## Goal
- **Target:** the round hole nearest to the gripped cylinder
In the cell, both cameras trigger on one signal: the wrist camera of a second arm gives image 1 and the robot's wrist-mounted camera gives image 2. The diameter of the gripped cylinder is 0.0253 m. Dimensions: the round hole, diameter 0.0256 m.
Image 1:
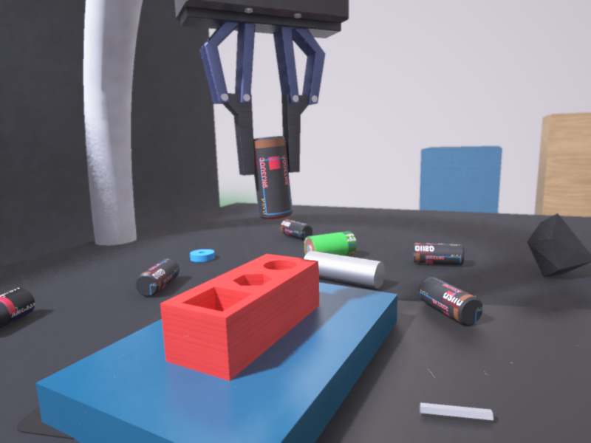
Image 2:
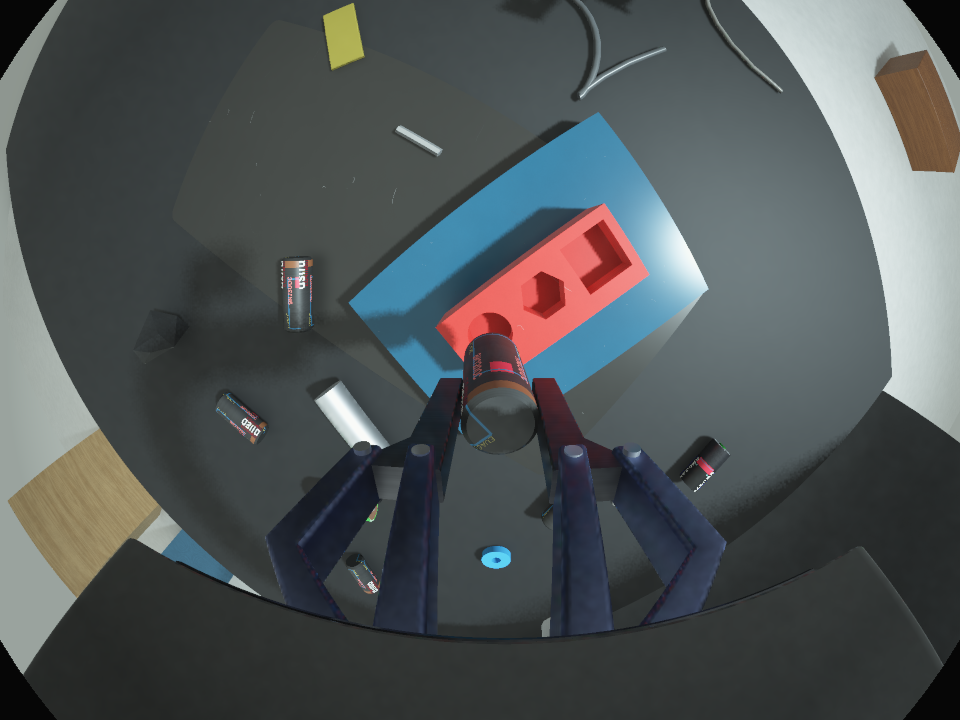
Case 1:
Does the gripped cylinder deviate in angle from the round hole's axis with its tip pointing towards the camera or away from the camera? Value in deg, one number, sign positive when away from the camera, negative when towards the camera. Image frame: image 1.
-1

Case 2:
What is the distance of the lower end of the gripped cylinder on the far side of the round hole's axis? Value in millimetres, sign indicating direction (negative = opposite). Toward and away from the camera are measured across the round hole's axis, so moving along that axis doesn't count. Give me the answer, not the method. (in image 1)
0

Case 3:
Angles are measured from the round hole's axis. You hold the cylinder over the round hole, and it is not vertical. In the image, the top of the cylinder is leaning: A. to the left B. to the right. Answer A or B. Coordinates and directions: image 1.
A

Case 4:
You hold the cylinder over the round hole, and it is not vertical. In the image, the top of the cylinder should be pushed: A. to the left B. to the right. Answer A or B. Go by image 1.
B
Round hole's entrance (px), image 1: [280, 264]
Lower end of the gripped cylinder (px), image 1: [276, 216]
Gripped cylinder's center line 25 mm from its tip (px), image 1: [272, 183]
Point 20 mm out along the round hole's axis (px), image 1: [279, 239]
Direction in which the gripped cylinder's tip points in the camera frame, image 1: [0.11, 0.98, 0.18]
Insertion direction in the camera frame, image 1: [0.03, 0.98, 0.19]
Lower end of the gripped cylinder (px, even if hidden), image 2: [491, 357]
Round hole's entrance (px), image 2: [490, 334]
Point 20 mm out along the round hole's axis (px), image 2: [489, 345]
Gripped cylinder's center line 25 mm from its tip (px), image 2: [494, 380]
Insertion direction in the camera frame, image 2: [0.05, -0.34, 0.94]
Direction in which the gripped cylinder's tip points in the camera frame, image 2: [-0.02, -0.38, 0.93]
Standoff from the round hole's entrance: 38 mm
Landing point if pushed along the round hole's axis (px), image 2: [492, 335]
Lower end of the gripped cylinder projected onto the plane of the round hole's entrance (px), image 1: [278, 265]

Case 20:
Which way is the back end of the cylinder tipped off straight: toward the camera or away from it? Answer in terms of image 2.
The back end is tipped away from the camera.

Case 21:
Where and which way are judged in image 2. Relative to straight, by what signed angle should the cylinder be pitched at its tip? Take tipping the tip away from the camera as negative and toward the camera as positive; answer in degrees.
-2°
